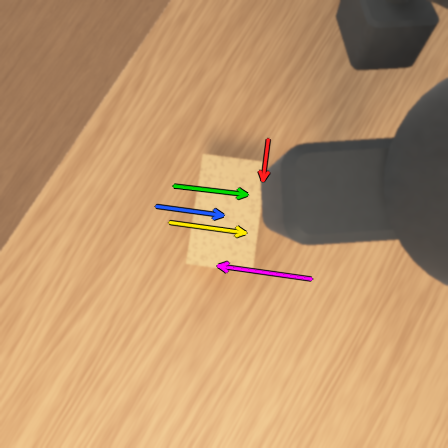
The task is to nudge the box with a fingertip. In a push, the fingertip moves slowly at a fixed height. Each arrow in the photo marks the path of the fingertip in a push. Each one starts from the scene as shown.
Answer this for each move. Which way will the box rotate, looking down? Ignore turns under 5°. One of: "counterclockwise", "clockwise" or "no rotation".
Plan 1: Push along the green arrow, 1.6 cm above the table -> clockwise
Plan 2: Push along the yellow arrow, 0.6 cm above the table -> counterclockwise
